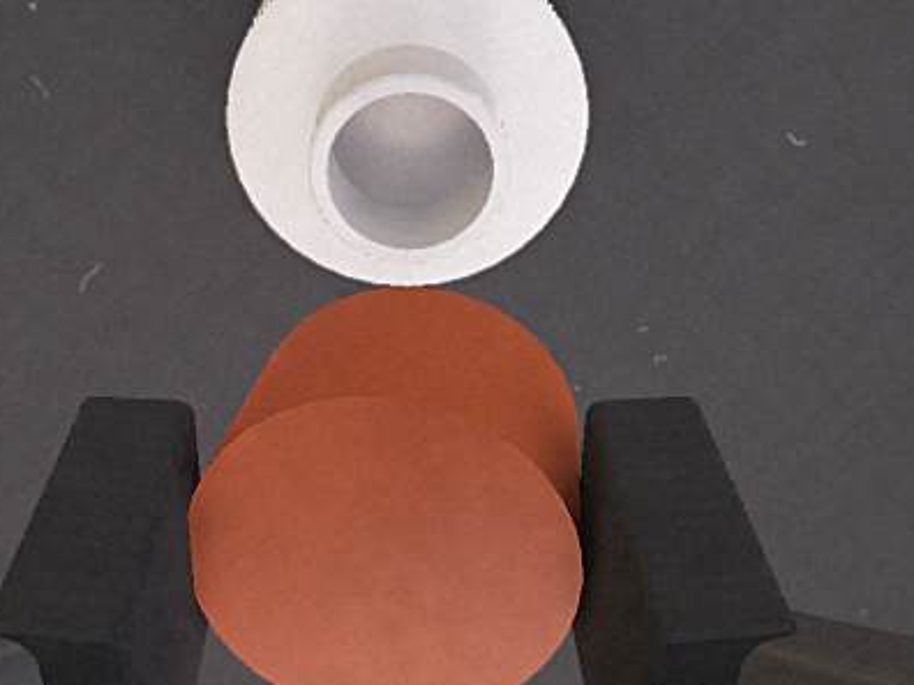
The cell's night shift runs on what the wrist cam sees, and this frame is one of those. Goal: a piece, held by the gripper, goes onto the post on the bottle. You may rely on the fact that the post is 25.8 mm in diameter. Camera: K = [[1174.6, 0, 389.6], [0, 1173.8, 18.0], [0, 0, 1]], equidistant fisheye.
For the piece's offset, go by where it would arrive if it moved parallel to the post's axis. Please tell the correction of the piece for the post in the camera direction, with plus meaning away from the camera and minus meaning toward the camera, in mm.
-11.4 mm
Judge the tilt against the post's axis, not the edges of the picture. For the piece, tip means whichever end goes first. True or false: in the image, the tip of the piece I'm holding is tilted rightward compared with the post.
True
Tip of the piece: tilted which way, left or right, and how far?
7.3° to the right
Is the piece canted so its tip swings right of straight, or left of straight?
Right
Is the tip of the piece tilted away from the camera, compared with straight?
Yes
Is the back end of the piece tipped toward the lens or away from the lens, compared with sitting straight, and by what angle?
Toward the lens, 5.8°
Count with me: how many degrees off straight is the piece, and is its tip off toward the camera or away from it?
5.8 degrees, away from the camera.
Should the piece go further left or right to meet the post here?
right
